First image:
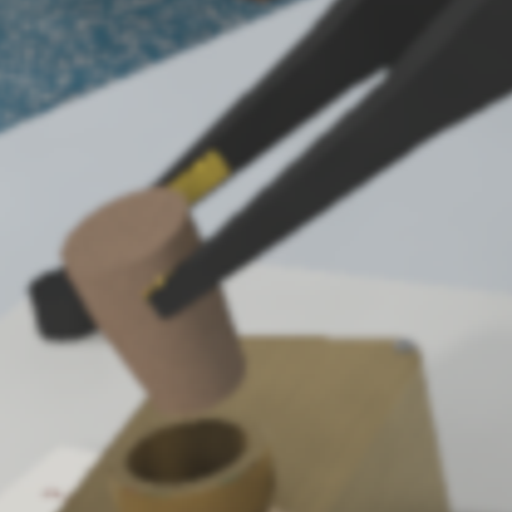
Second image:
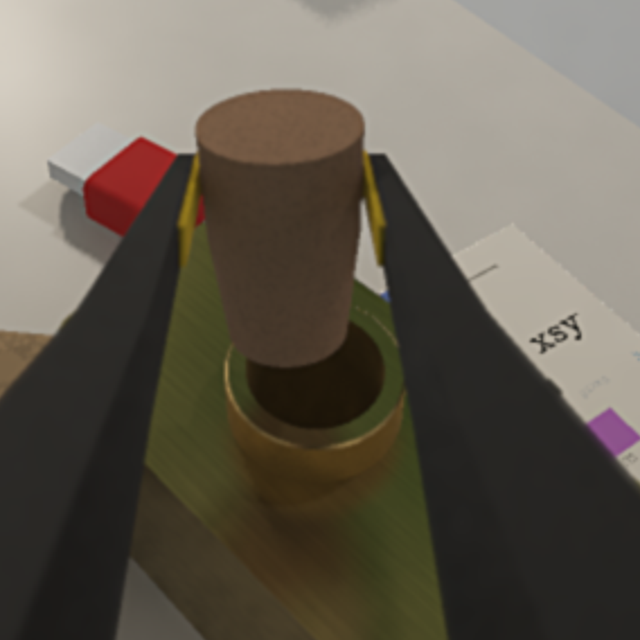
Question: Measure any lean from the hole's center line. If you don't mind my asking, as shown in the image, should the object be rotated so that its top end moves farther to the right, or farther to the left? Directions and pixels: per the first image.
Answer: Its top end should move 12° farther to the right.

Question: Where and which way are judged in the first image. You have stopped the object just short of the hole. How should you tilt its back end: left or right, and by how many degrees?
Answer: Right, 12°

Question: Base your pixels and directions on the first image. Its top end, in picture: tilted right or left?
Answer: left

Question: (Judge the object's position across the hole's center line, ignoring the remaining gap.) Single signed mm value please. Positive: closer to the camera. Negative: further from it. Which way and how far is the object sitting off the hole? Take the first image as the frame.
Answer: 4

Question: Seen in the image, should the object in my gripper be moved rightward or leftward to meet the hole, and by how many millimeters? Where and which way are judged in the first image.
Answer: Leftward, 6 mm

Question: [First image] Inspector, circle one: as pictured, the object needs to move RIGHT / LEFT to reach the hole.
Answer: Left

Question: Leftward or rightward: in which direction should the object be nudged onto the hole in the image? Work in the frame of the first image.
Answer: Leftward

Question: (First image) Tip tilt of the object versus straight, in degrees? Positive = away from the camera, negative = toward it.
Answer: +6°
